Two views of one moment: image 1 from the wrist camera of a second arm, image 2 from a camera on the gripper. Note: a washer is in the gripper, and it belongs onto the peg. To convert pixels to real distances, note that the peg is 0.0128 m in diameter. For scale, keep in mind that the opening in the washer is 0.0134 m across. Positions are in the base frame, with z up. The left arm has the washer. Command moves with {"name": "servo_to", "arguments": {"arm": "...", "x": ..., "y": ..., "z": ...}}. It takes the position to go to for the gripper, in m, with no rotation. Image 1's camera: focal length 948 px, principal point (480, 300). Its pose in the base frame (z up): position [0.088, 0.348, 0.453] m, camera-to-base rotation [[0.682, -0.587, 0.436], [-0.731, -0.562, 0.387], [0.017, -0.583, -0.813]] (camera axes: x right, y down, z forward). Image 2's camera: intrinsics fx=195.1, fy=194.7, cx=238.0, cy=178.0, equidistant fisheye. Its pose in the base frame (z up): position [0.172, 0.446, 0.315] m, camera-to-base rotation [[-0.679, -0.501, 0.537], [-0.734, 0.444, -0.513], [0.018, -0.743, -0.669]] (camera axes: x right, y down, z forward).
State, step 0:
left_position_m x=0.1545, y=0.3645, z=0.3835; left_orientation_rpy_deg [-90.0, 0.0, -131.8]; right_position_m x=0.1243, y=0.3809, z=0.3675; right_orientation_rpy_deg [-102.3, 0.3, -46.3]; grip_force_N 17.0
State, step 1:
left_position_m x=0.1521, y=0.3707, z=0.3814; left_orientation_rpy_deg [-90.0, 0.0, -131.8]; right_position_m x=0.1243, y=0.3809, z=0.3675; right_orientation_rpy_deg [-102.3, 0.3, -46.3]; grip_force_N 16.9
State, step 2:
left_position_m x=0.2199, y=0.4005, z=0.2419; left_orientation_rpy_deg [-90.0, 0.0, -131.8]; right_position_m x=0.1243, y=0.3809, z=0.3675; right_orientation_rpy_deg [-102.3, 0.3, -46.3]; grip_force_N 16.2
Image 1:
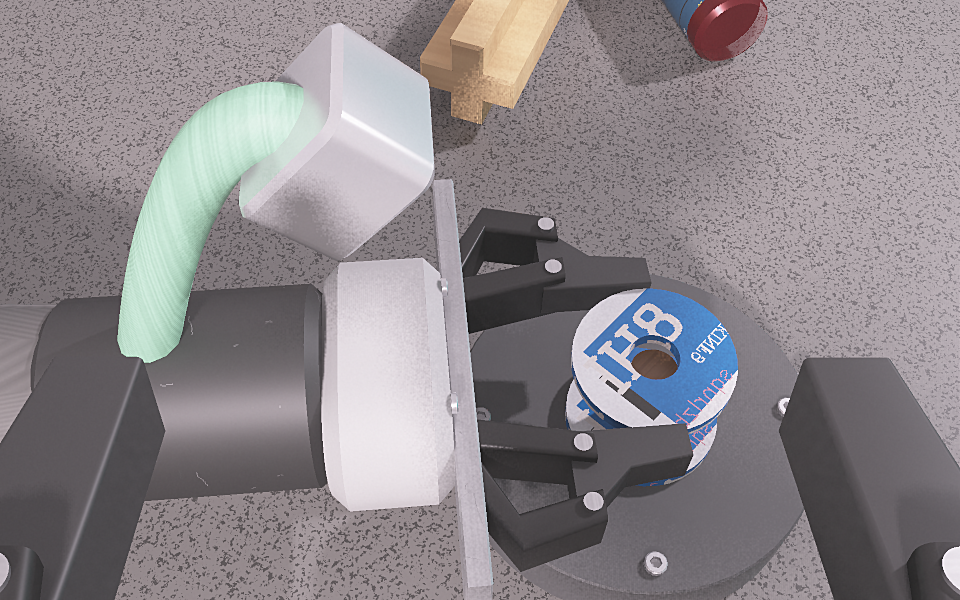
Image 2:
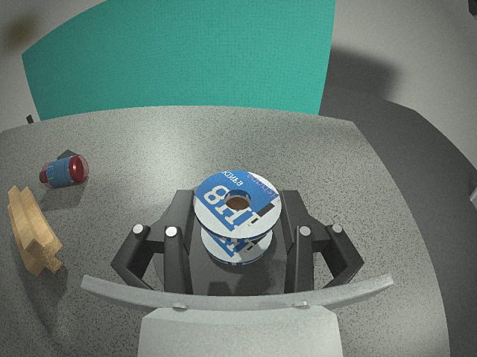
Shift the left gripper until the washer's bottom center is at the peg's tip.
{"name": "servo_to", "arguments": {"arm": "left", "x": 0.2207, "y": 0.3998, "z": 0.2394}}
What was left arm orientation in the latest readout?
[-90.0, 0.0, -131.8]
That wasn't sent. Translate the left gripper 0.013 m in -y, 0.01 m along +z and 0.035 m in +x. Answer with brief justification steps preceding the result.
Now at x=0.2199, y=0.4005, z=0.2419
Move by x=0.0350, y=-0.0130, z=0.0100
x: 0.2199 + 0.0350 = 0.2549
y: 0.4005 - 0.0130 = 0.3875
z: 0.2419 + 0.0100 = 0.2519
So: {"name": "servo_to", "arguments": {"arm": "left", "x": 0.2549, "y": 0.3875, "z": 0.2519}}
